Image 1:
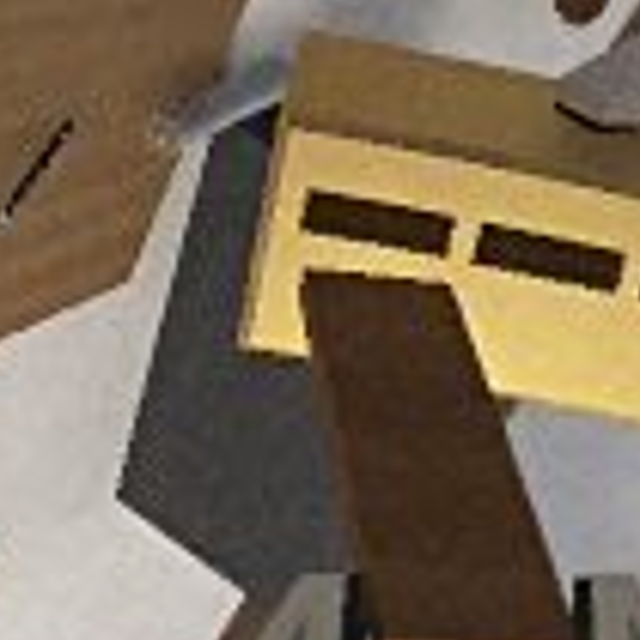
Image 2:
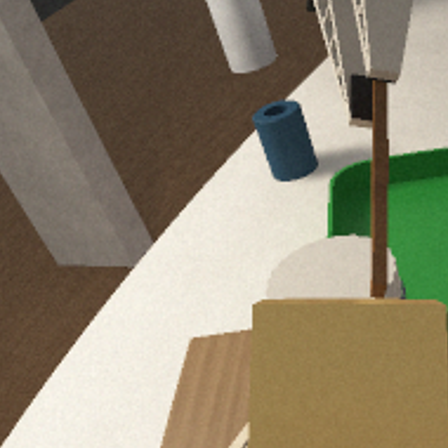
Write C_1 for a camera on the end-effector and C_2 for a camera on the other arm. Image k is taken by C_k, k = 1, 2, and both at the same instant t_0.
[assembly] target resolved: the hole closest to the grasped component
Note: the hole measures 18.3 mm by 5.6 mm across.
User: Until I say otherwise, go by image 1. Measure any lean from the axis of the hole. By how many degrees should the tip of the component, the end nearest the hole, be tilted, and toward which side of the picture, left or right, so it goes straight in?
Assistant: 10° to the right
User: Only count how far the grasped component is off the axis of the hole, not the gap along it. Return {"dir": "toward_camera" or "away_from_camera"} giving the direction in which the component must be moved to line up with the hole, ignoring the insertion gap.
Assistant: {"dir": "away_from_camera"}
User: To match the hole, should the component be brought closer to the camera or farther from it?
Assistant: Farther
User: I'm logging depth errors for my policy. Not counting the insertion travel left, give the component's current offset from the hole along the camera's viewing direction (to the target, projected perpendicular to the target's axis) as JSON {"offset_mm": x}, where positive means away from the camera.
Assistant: {"offset_mm": -3.0}
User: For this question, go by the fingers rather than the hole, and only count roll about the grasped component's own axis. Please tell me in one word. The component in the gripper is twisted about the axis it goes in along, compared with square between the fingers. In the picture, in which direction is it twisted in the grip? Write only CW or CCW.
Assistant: CW
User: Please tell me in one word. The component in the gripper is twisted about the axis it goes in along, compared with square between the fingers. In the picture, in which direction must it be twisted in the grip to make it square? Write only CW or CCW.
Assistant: CCW
